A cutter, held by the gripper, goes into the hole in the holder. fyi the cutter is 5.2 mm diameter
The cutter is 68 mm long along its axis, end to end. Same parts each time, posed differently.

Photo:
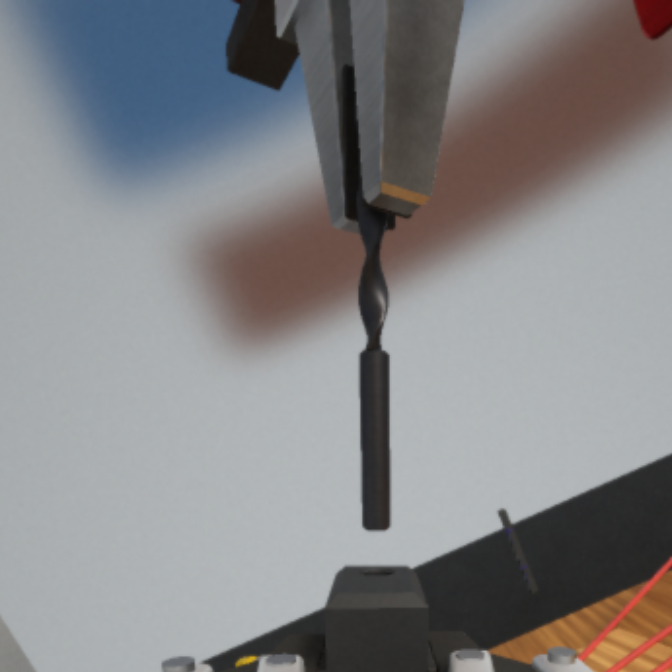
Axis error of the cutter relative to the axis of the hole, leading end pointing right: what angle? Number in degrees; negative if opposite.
0

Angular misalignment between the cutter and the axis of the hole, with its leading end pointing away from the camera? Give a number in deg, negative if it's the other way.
0

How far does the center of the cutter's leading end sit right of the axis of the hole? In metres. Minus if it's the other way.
0.0000

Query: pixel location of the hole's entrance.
(376,571)

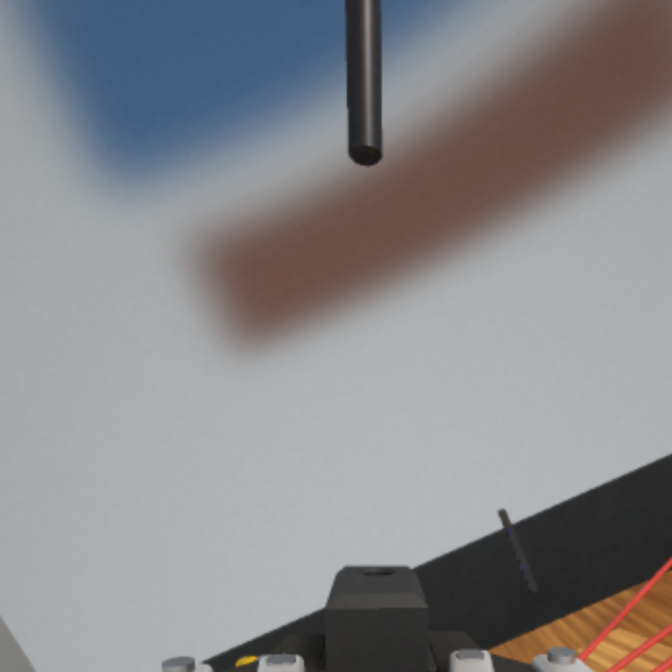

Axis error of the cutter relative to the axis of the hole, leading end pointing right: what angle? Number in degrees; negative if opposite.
0

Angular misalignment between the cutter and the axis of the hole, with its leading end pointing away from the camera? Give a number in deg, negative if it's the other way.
0

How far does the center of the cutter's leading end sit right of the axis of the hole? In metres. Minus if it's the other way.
-0.0010

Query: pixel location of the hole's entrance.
(376,571)

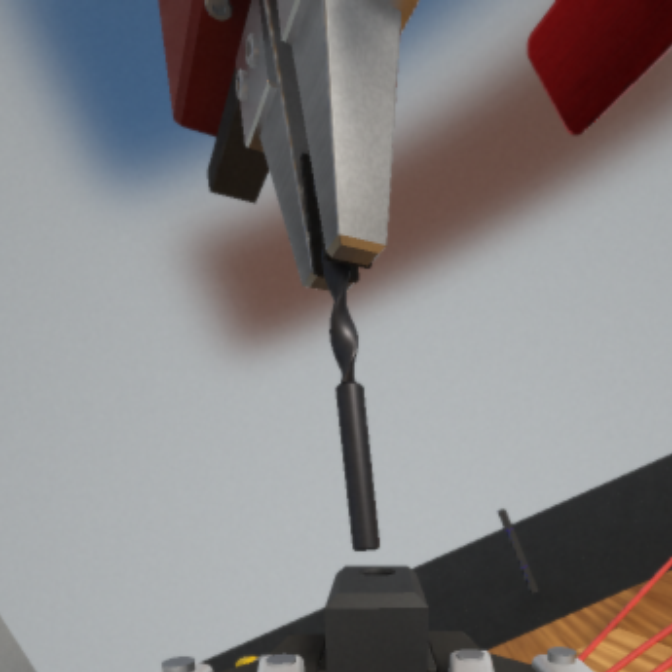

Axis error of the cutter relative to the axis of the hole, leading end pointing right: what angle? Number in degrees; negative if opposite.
+5

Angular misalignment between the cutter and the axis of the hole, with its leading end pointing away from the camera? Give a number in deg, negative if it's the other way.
-10

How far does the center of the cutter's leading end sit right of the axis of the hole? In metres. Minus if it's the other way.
-0.0019

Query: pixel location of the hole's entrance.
(376,571)

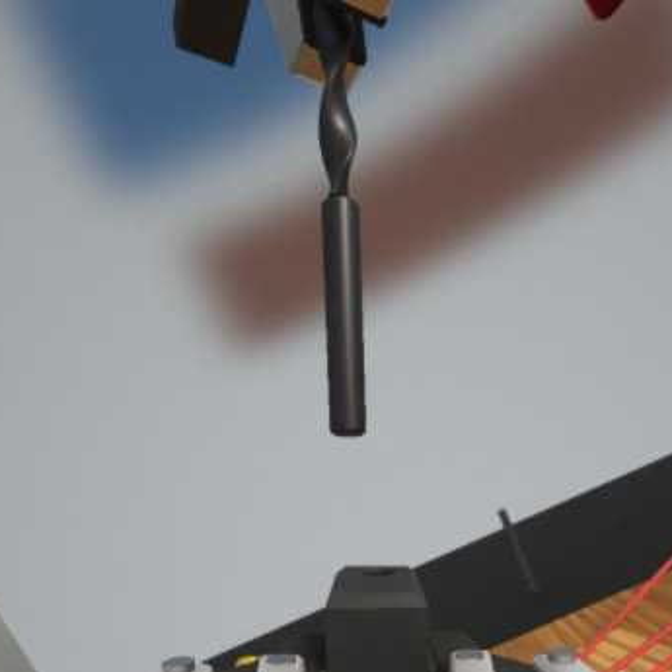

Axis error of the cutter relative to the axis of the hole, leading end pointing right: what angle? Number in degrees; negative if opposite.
+1

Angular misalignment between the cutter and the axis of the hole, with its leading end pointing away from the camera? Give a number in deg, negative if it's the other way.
-7

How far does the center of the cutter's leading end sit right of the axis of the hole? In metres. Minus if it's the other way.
-0.0042

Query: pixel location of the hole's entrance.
(376,571)

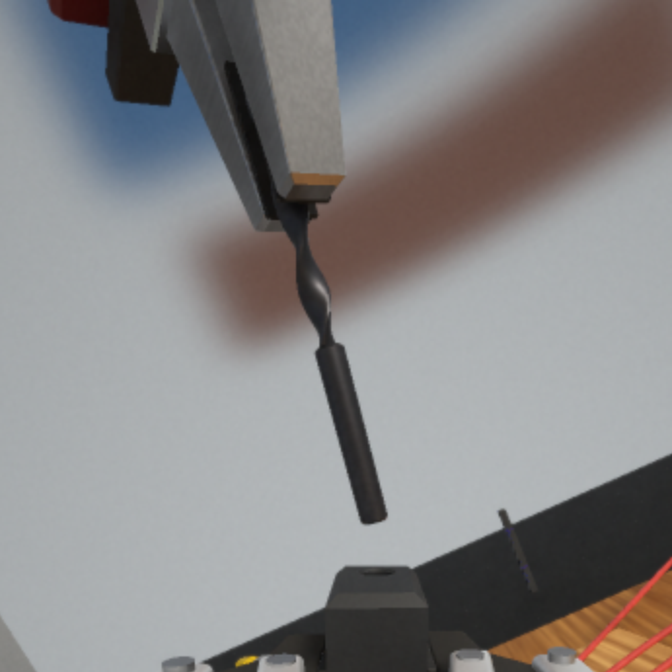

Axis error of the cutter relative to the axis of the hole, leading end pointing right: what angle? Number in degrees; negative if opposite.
+14

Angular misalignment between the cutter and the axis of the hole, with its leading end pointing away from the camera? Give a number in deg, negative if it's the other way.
+1

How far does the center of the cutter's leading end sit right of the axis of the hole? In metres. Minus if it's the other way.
-0.0002

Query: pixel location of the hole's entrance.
(376,571)
